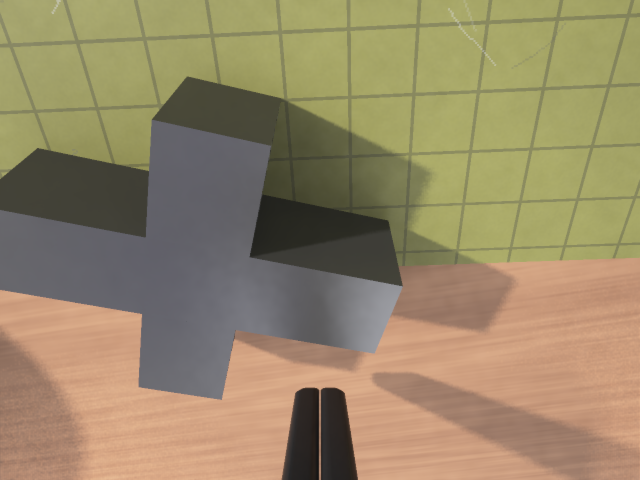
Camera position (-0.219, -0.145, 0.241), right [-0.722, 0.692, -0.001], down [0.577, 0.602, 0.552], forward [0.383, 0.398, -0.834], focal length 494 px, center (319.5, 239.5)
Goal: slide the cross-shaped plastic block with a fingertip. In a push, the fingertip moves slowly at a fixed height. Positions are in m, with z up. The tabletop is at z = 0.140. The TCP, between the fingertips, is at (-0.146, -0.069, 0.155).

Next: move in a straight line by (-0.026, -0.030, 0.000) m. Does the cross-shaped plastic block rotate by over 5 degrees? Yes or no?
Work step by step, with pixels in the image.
The push goes from (320, 393) to (311, 272).
In the image, it goes mostly up.
The center of mass is at (205, 250). Projected to the push's height, it's at (203, 257).
The push's line passes right of the center of mass.
Pushing up, right of the center of mass, turns it counterclockwise.
Answer: Yes

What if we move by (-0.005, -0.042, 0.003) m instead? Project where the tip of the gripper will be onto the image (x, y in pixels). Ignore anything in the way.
(205, 304)

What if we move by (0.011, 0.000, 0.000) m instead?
(290, 411)
